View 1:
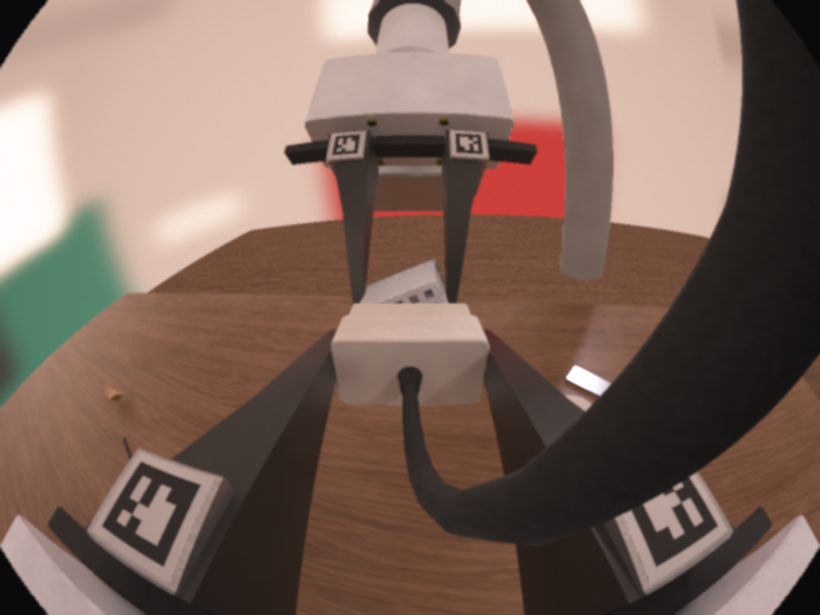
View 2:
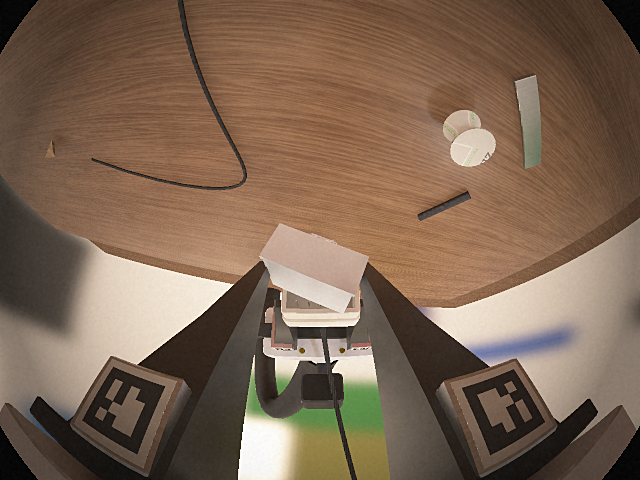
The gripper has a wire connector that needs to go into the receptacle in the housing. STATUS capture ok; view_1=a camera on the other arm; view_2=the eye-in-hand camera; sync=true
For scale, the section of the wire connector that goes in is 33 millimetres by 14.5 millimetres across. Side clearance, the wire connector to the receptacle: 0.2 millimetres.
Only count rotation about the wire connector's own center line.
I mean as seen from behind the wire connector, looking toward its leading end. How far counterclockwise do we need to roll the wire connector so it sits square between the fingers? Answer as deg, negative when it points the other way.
+23
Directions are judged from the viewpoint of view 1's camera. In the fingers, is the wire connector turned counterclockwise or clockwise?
counterclockwise
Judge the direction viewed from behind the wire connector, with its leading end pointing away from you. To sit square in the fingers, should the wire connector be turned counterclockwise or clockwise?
counterclockwise
